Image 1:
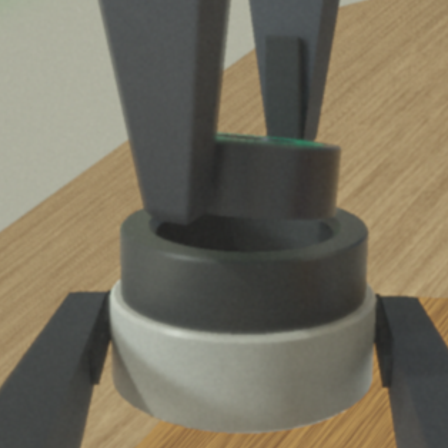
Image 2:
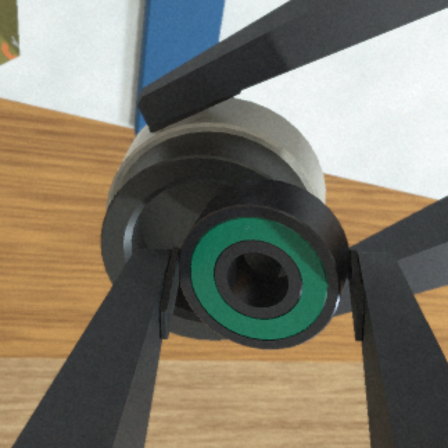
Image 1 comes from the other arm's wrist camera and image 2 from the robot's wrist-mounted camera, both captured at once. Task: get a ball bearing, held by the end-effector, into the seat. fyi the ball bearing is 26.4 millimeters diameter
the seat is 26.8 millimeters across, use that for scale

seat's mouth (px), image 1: (245, 223)
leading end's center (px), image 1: (239, 205)
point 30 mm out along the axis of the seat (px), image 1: (248, 22)
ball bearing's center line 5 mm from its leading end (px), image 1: (242, 168)
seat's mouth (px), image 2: (206, 253)
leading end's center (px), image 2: (271, 251)
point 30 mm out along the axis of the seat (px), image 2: (176, 360)
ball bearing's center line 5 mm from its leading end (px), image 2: (264, 266)
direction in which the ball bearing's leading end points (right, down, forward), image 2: [0.18, -0.39, 0.90]
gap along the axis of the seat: 6.1 mm
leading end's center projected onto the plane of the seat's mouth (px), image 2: (274, 233)
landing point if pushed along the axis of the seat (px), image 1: (238, 248)

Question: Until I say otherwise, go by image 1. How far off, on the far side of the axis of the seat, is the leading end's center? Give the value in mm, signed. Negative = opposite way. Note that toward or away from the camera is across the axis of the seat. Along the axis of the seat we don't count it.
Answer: -12.6

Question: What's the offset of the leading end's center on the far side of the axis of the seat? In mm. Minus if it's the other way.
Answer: -12.6

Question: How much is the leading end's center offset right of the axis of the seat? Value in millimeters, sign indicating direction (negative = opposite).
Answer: -0.9

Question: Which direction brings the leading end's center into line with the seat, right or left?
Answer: right

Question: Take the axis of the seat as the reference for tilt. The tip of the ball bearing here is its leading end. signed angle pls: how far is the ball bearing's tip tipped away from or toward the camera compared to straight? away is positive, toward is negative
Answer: -8.3°

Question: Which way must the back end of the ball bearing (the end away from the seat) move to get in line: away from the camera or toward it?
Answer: Toward it

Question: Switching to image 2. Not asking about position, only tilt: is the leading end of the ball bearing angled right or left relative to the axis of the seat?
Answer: right

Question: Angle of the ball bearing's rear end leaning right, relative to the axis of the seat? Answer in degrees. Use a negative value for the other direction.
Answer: -9.1
